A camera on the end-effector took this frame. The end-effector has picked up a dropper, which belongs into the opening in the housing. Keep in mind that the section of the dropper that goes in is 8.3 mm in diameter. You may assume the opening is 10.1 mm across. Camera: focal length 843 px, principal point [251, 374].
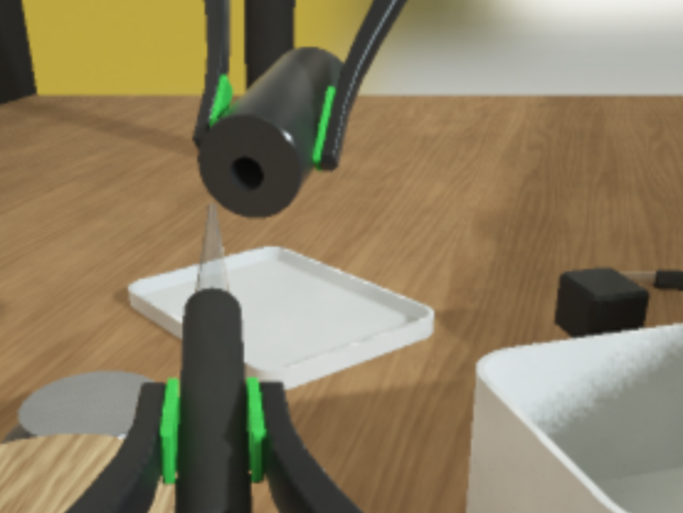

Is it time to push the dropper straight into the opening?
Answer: No. Tilt the dropper's rear end 20° left, pivoting on its tip. Move the dropper 1.7 mm left and 5.0 mm toward the bottom of the picture. Then push it straight in.
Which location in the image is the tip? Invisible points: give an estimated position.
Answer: [212, 206]
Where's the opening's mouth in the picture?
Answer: [246, 174]
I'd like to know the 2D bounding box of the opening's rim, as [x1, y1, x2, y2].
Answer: [229, 156, 263, 190]
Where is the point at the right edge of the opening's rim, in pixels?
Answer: [263, 176]
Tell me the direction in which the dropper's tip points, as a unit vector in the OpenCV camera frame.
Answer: [-0.04, -0.60, 0.80]
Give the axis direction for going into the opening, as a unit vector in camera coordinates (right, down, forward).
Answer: [0.30, -0.56, 0.77]
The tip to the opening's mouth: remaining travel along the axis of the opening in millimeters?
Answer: 33.2 mm
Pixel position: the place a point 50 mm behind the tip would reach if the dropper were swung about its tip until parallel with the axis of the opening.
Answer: [128, 306]
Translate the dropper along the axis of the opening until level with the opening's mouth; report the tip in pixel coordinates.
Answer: [252, 157]
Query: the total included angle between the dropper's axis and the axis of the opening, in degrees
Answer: 20°
